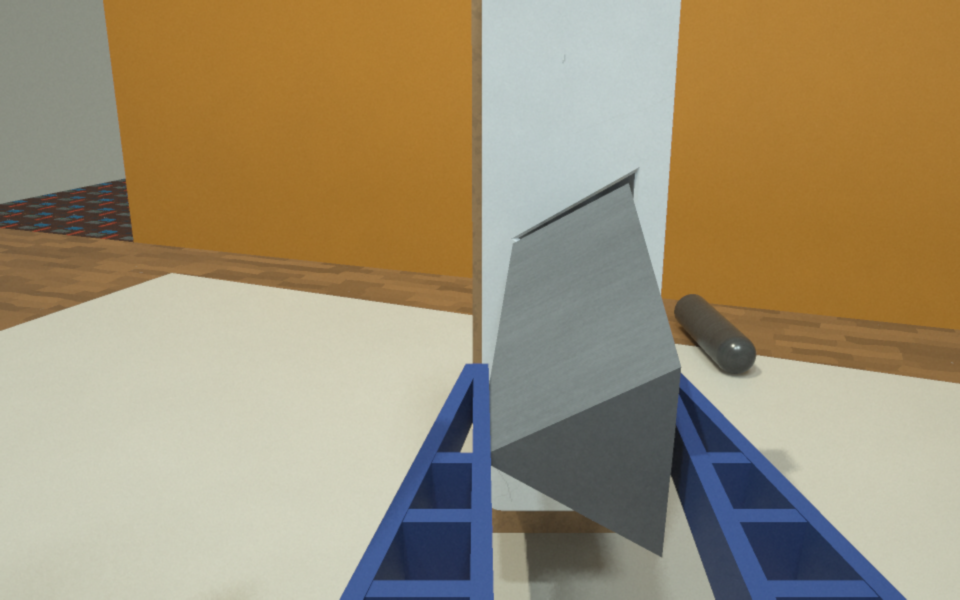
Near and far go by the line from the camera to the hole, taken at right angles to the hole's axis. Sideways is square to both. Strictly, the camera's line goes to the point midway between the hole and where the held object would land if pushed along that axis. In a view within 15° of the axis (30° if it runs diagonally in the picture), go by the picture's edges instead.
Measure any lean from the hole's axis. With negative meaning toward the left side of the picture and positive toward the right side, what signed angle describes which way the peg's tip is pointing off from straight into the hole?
+7°
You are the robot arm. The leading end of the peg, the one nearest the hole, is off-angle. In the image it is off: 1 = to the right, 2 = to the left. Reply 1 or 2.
1
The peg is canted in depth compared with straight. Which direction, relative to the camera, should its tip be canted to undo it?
Away from the camera
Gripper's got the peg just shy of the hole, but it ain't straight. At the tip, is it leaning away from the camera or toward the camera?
Toward
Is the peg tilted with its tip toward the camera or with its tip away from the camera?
It's tilted 2° with its tip toward the camera.
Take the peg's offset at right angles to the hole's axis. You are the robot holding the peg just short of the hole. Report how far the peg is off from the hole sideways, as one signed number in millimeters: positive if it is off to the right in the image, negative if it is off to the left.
-2 mm
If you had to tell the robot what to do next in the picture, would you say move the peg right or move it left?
I'd say move it right.
